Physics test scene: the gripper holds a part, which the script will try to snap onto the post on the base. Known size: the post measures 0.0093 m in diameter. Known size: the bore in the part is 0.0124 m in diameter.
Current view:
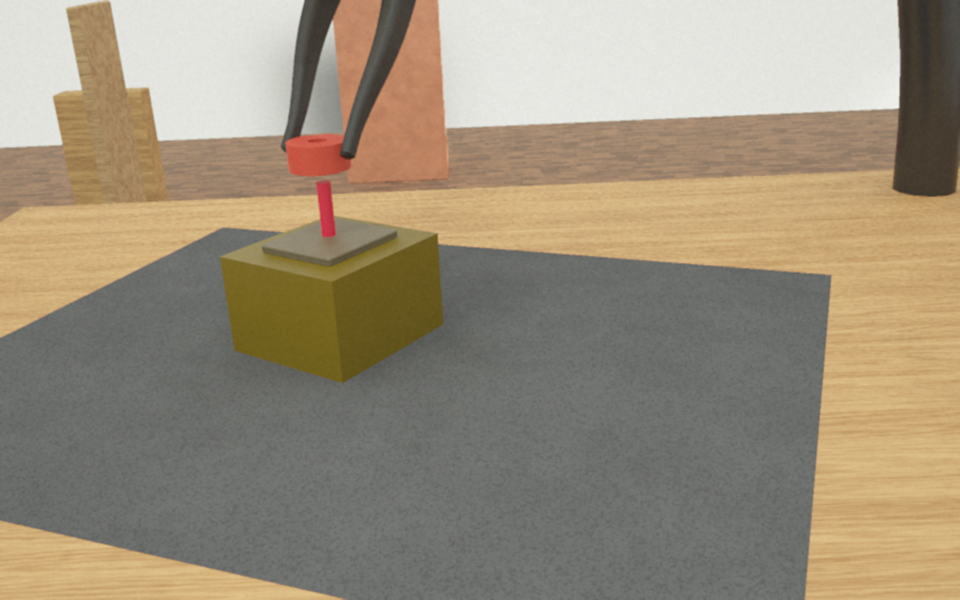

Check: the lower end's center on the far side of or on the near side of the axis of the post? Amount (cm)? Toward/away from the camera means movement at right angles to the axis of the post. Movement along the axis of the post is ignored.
Unclear from this view: somewhere between 0.50 cm to the near side and 0.70 cm to the far side. I'd look again from closer, or from another side.
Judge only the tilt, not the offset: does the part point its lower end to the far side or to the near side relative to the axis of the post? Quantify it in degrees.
0 deg
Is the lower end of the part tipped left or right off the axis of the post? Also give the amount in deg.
0 deg
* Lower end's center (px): (320, 168)
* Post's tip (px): (323, 182)
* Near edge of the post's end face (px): (323, 183)
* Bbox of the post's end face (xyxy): [316, 180, 330, 183]
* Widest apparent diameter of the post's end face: 15 px
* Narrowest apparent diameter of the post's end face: 3 px
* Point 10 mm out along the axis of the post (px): (321, 166)
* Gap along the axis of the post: 0.89 cm
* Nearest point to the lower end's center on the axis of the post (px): (321, 168)
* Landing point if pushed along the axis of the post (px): (321, 182)
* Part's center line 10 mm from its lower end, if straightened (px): (318, 153)
